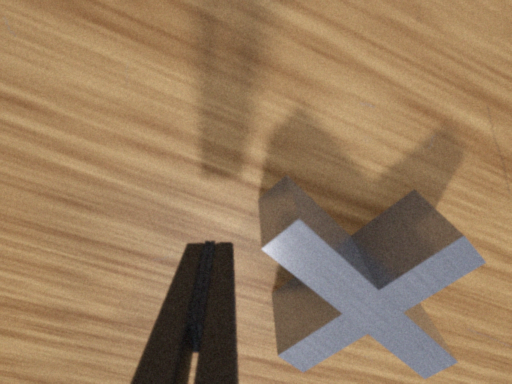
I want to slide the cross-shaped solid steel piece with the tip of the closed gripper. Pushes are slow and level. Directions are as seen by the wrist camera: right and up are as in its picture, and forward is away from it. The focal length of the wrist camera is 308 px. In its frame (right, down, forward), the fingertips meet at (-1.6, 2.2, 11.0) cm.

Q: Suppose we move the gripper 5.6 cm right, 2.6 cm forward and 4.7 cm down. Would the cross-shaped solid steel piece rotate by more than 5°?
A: Yes.
